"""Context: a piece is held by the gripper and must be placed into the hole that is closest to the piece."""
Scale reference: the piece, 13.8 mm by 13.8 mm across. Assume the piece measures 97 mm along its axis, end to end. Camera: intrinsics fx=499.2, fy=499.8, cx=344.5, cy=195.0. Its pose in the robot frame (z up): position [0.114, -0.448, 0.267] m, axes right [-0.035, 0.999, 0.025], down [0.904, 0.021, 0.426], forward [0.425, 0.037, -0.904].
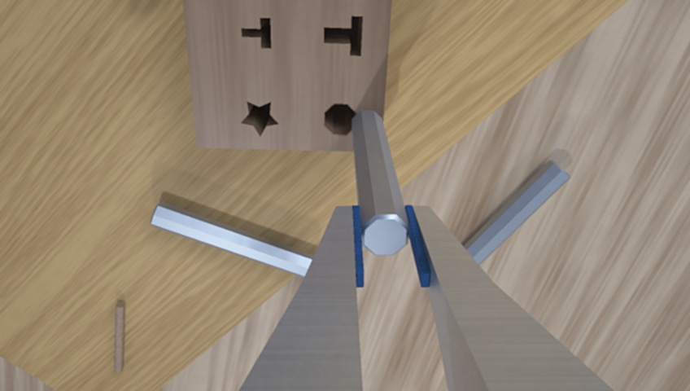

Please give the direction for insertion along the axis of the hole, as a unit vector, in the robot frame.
[0.00, 0.00, -1.00]

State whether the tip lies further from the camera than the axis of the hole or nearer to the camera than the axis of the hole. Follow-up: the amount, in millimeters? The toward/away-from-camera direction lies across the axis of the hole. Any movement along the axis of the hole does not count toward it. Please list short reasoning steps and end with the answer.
Tip at [366, 124], hole at [340, 119]
Gap along the axis ≈ 2.1 mm
Pushed straight in, it lands at [366, 122]
Its miss has a component of 6.8 px further from the camera
Scale that way ≈ 2.09 px/mm
Offset = 6.8 / 2.09 = 3.3 mm
Answer: further, 3.3 mm

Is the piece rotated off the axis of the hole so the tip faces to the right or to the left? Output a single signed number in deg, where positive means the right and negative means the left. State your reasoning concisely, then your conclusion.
Tip at [366, 124]
50 mm back along its center line: [374, 169]
If it were straight, that would be at [375, 164]
The difference has a component of 2.0 px to the left
At about 2.71 px/mm, that's 2.0 / 2.71 = 0.7 mm
Its rear end leans asin(0.7 / 50) = 1° that way, so its tip points to the right
Answer: 1

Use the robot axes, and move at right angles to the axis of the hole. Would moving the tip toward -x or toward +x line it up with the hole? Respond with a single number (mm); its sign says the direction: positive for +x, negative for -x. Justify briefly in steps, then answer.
Move to the right ≈ -11.8 mm, along [-0.17, 0.98, 0.00]
Move further from the camera ≈ -3.2 mm, along [0.98, 0.17, 0.00]
x: -11.8 × -0.17 + -3.2 × 0.98 = -1.1 mm
Answer: -1.1

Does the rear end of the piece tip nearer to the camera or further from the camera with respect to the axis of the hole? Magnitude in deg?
further, 2°

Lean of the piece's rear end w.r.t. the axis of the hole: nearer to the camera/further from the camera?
further

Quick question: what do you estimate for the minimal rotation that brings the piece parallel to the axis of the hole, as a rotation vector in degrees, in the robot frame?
[0, -2, 0]

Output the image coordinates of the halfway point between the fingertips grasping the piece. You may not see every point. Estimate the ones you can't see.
[381, 211]
